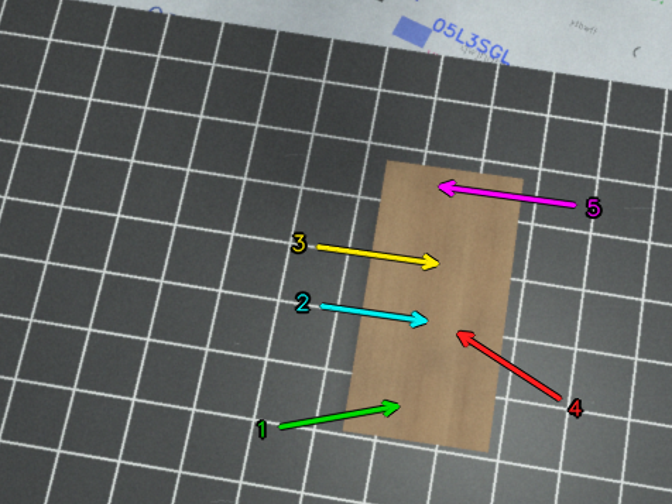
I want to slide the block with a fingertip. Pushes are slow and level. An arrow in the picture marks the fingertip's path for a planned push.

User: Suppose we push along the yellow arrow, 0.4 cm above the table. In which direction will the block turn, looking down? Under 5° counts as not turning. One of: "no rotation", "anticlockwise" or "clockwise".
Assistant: clockwise
